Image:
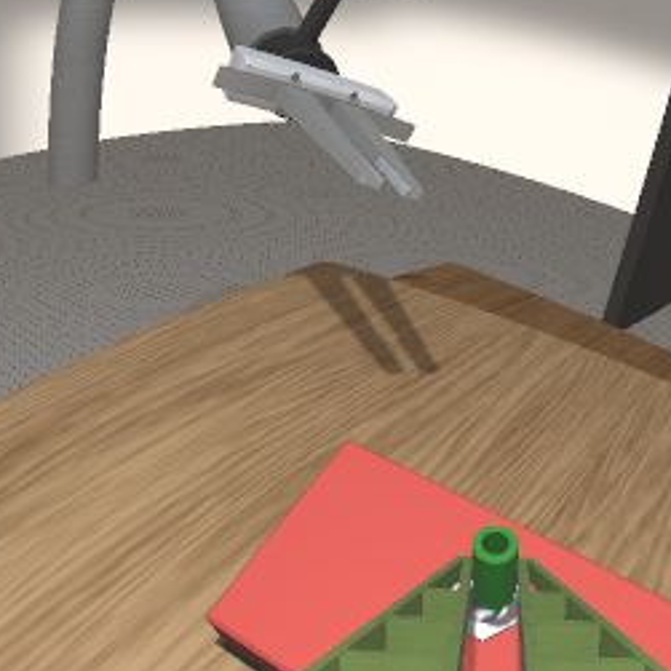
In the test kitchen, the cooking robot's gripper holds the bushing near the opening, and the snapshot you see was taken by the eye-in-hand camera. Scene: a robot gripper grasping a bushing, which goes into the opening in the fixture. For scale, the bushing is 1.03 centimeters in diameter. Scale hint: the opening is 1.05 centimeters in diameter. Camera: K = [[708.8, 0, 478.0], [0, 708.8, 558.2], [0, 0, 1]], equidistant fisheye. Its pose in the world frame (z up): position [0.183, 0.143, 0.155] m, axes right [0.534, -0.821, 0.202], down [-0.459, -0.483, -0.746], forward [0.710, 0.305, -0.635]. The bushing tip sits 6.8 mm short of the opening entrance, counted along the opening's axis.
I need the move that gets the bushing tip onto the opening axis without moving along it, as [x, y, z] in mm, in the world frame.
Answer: [-1.6, 2.3, -0.7]
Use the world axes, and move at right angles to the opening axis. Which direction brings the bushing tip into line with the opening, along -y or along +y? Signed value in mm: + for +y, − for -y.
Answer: +2.3
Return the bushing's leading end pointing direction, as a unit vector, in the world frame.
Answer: [0.34, -0.02, -0.94]
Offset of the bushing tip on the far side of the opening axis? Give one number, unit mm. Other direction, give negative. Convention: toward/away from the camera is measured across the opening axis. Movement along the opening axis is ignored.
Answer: +0.1
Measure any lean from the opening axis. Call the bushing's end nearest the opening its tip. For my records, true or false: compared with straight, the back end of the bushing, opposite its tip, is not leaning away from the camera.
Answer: False
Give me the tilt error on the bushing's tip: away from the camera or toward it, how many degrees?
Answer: Toward the camera, 6°
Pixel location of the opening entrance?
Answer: x=482, y=603
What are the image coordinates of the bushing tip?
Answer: x=494, y=591
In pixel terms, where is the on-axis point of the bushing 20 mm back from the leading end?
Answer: x=495, y=543
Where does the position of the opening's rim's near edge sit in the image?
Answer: x=483, y=622
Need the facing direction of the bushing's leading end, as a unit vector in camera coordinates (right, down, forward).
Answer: [0.00, 0.56, 0.83]
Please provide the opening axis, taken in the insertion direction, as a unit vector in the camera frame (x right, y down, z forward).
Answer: [0.02, 0.46, 0.89]
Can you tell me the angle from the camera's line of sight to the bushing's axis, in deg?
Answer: 31°
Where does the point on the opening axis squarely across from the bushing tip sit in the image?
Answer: x=482, y=591
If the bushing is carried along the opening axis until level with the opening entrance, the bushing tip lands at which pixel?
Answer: x=494, y=602
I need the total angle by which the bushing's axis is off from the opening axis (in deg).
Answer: 6°
